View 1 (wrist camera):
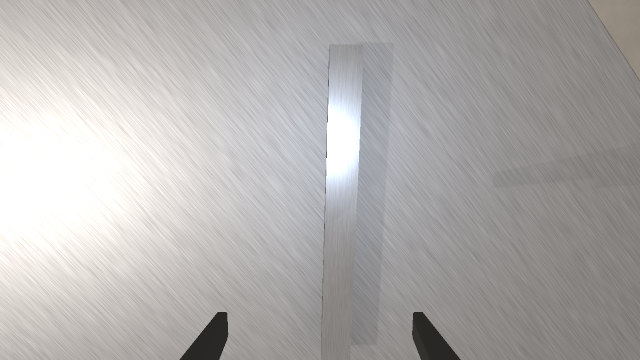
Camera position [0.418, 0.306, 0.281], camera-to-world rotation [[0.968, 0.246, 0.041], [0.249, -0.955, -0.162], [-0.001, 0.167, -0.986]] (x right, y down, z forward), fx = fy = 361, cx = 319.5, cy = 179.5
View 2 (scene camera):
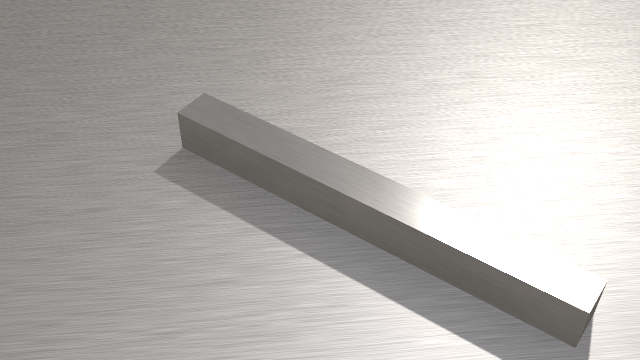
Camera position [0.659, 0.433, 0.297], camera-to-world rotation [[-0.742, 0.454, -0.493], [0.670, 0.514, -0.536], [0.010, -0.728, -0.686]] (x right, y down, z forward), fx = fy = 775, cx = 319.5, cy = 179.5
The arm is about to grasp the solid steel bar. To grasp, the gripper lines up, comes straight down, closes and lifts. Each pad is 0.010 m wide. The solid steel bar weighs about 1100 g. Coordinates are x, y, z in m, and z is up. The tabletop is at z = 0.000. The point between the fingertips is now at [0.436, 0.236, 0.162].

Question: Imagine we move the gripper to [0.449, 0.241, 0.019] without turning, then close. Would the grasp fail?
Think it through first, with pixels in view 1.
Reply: Open fingertips: [295, 214] and [383, 215]
Their height above the table: 0.019 m
Way in: clear.
The fingers overlap it by 0.007 m from their tips.
Width at the pads: 0.022 m
Once gripped, the pads press on it head-on.
Weight: about 1100 g
Center of mass: [339, 212], 0.000 m horizontally from the middle of where it's gripped
The pads can hold that.
Answer: No.
